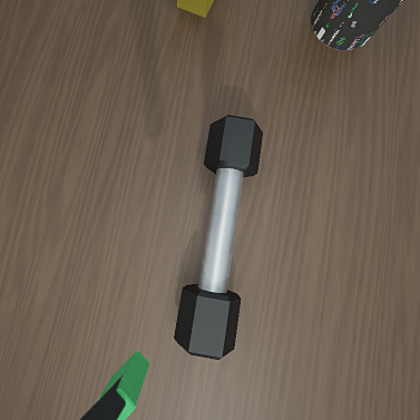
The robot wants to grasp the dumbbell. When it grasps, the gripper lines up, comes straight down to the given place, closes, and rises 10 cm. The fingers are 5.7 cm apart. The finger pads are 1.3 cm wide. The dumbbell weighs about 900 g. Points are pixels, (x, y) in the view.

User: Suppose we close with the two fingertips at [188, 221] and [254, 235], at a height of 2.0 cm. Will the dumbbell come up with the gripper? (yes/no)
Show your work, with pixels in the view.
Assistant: Way in: clear.
The fingers overlap it by 1.3 cm from their tips.
Width at the pads: 2.4 cm
Once gripped, the pads press on it head-on.
Weight: about 900 g
Center of mass: [221, 228], 0.1 cm horizontally from the middle of where it's gripped
The pads can hold that.
Answer: yes
